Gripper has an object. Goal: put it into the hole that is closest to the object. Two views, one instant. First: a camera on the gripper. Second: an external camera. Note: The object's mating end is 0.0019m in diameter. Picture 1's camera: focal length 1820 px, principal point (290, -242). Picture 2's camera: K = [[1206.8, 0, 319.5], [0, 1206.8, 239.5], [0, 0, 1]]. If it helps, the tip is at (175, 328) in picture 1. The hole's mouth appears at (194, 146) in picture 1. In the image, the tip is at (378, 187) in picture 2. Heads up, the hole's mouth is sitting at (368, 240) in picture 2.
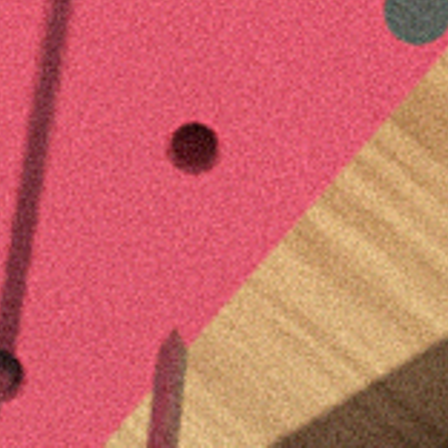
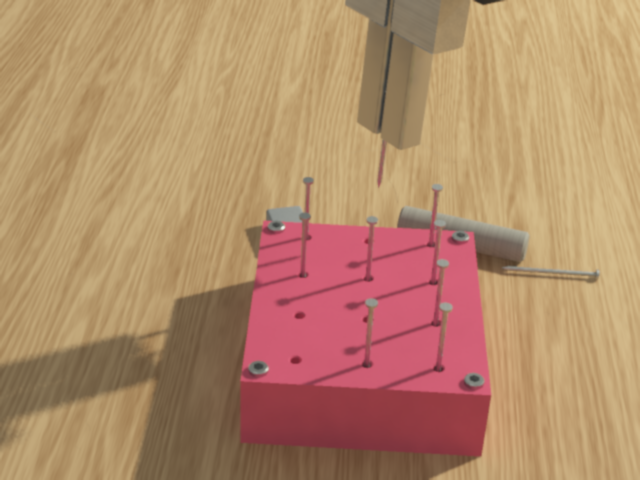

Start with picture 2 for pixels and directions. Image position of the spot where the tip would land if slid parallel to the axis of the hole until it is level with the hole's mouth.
(374, 237)

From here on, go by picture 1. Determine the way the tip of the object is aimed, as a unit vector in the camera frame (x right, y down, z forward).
[0.00, -0.23, 0.97]

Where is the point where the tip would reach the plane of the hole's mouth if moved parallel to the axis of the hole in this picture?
(197, 187)

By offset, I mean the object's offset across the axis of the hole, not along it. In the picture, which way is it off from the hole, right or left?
right

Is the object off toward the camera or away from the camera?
away from the camera

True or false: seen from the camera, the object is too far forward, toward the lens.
False

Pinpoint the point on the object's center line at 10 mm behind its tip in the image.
(164, 419)

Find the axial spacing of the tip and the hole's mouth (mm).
23.1 mm

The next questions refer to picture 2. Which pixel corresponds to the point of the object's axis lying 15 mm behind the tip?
(383, 152)

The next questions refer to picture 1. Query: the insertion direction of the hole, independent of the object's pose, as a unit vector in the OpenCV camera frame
[0.01, -0.16, 0.99]

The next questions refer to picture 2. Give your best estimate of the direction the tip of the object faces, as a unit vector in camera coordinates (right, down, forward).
[-0.09, 0.85, 0.53]

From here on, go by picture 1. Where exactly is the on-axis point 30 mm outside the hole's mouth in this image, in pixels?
(162, 331)

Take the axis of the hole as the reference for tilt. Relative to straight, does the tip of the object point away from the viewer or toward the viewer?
toward

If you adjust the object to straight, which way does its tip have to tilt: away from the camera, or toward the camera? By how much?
Away from the camera, 4 degrees

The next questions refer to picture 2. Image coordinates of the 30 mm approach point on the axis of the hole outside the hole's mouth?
(373, 175)

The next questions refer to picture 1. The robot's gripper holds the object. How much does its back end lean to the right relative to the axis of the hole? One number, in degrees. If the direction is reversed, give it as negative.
1

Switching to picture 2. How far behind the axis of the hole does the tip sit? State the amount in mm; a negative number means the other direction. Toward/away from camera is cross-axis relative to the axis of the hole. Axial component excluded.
2.4
